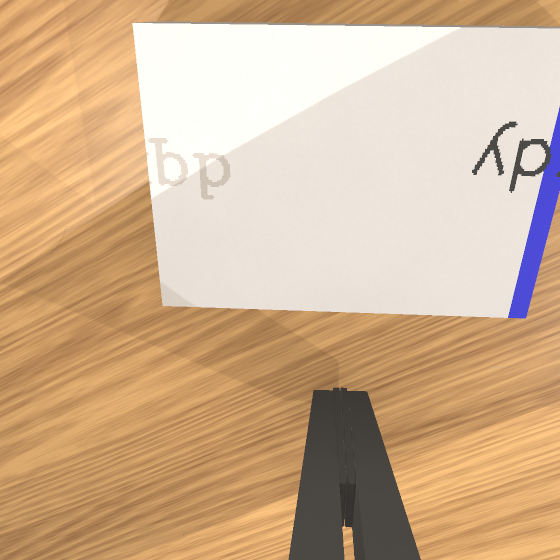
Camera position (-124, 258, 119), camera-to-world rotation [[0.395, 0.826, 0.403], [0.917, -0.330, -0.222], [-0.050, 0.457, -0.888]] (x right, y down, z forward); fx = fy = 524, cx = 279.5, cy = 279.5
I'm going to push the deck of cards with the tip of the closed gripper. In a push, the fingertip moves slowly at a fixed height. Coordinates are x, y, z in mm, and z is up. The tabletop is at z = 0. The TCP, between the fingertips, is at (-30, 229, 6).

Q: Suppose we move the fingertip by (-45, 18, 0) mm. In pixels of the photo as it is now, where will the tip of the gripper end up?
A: (343, 244)

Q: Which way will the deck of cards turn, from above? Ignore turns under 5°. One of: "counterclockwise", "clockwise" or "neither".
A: neither
